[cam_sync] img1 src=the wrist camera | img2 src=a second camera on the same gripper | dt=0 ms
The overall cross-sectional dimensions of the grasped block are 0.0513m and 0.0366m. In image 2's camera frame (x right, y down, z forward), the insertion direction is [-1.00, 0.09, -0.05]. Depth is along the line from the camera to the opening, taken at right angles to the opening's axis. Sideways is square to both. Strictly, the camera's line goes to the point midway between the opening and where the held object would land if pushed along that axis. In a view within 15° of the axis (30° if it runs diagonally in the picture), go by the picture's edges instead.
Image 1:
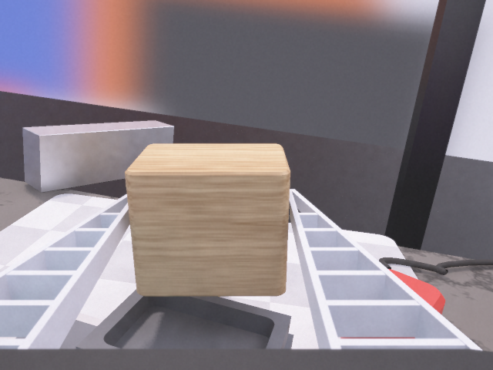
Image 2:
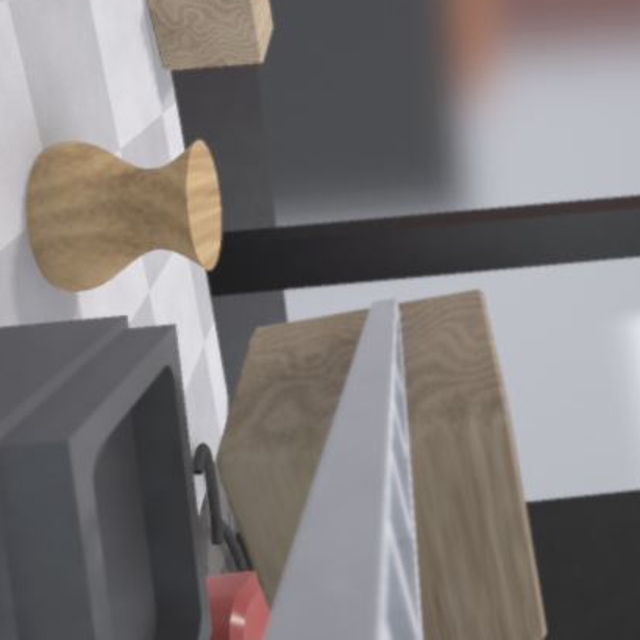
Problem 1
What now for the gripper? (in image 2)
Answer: Swing the grasped block's tail end 3° toward the bottom of the picture and 6° further from the camera, pivoting on its leading end. Turn it 16° clockwise, as seen from its tail end. Move the grasped block 8 mm toward the bottom of the picture and 14 mm nearer to the camera. Then guide it straight in.
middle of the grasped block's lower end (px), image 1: (214, 269)
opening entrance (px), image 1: (194, 329)
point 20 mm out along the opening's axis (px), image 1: (198, 280)
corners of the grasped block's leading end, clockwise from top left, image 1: (157, 247), (277, 247), (284, 296), (137, 296)
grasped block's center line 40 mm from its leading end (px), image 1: (211, 167)
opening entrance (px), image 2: (156, 556)
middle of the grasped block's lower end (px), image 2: (274, 494)
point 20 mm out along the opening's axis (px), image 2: (282, 543)
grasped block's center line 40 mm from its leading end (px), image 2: (490, 458)
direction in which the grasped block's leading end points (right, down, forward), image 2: [-0.98, 0.18, 0.03]
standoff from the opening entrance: 16 mm
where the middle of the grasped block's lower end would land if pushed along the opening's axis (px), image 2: (183, 504)
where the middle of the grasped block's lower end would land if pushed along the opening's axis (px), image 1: (210, 306)
